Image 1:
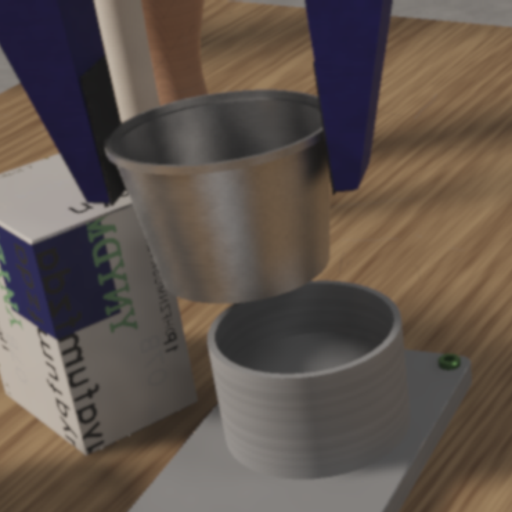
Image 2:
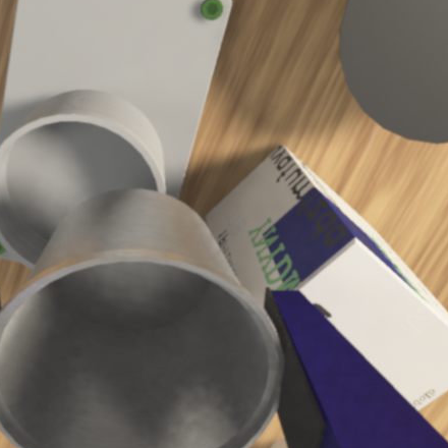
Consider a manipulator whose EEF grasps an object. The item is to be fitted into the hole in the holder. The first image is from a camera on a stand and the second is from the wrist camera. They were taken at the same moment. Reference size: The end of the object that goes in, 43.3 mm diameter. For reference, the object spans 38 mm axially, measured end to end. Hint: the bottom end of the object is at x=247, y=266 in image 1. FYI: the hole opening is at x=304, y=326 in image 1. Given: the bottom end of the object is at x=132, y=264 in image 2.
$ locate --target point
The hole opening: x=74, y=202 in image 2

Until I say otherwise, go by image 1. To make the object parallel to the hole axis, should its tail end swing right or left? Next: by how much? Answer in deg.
Right, 1°
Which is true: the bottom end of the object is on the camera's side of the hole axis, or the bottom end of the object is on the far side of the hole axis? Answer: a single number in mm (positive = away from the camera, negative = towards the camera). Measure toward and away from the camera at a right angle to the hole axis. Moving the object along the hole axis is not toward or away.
16
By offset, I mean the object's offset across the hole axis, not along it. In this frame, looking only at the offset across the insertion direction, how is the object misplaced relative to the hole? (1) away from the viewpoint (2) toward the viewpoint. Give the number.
1
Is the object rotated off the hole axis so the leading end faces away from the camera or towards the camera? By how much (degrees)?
Towards, 4°
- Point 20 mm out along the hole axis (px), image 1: x=294, y=256
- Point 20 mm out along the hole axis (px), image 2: x=61, y=239
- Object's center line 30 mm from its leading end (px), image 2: x=132, y=352
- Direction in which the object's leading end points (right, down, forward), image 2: [0.00, -0.36, 0.93]
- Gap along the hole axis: 11 mm
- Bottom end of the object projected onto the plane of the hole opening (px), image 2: x=134, y=243
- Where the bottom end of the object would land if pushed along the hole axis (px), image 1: x=253, y=303
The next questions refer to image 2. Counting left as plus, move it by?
18 mm
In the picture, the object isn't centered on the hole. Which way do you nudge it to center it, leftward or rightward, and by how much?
Leftward, 18 mm
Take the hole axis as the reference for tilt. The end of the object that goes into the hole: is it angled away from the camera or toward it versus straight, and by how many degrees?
Toward the camera, 3°
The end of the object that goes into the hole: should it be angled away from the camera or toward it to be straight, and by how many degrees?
Away from the camera, 3°
